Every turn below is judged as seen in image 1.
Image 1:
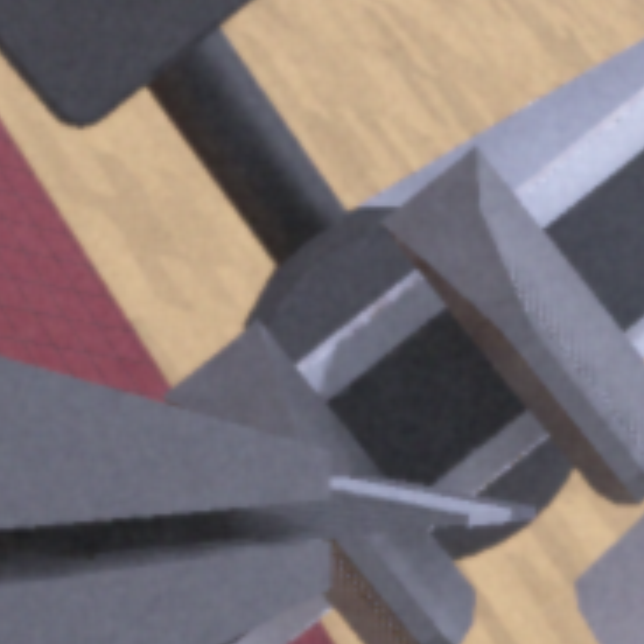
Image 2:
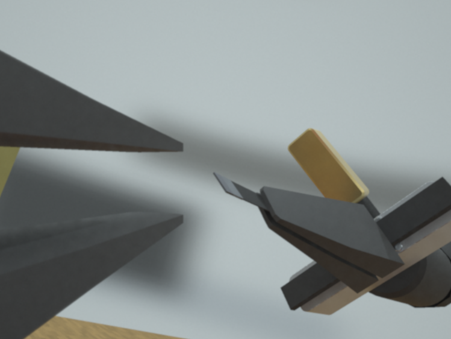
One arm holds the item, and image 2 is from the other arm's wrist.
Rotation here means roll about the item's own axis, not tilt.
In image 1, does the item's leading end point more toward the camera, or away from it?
away
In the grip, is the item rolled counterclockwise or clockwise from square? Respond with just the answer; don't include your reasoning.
clockwise
